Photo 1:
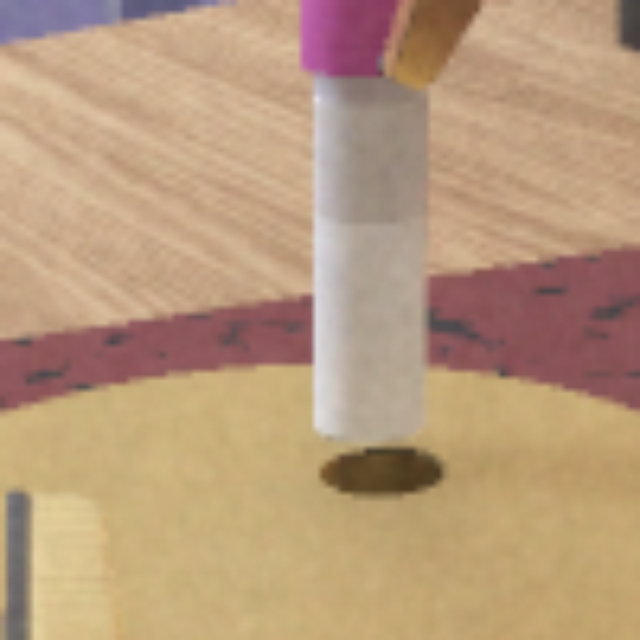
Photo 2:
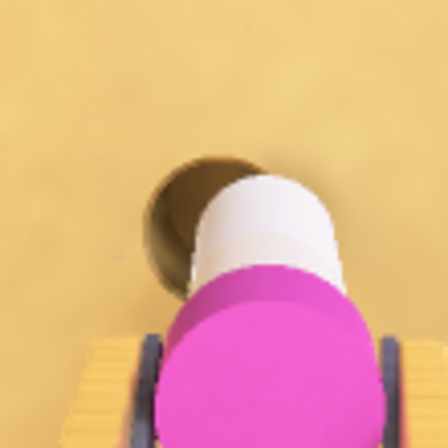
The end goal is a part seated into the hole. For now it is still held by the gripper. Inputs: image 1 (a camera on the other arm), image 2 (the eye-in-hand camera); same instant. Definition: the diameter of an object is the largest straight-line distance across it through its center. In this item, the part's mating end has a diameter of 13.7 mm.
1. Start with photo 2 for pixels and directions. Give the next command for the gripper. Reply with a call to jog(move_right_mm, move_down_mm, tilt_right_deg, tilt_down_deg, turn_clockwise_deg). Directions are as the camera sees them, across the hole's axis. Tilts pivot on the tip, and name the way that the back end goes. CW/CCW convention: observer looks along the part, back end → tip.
jog(-4.8, -0.3, -2, -3, 0)
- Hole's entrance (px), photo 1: [384, 471]
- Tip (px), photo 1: [368, 431]
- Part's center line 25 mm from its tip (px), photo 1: [370, 233]
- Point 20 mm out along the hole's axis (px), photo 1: [379, 316]
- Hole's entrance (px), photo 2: [219, 234]
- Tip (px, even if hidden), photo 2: [265, 242]
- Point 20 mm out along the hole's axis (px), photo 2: [206, 267]
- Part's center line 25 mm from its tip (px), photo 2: [267, 304]
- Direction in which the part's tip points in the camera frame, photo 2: [-0.07, -0.32, 0.95]
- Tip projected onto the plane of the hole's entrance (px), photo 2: [266, 236]
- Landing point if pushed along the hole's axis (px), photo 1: [369, 458]
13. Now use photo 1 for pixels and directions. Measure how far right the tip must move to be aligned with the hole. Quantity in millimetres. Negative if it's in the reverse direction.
2
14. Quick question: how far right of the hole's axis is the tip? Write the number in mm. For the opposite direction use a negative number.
-2
